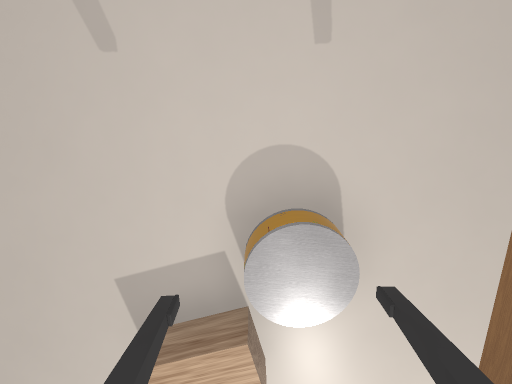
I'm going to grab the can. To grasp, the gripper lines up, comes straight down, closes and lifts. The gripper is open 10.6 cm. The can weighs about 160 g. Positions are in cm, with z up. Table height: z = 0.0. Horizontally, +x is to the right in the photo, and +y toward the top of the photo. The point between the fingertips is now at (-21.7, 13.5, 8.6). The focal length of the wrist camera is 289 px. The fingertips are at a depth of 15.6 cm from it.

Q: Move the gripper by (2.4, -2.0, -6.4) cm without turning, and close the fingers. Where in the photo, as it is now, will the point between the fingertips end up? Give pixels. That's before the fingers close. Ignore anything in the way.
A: (301, 266)

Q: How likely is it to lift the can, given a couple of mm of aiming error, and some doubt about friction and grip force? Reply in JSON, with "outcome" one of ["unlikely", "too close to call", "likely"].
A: {"outcome": "likely"}
